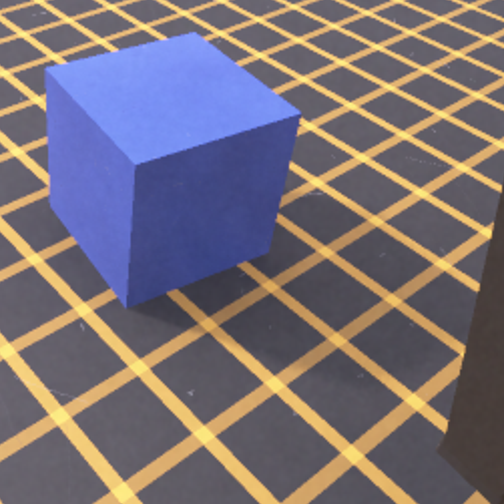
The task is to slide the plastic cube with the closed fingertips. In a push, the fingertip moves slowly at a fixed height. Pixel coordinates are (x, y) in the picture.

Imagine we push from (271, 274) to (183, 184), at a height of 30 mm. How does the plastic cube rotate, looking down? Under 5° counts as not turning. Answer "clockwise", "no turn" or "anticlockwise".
no turn
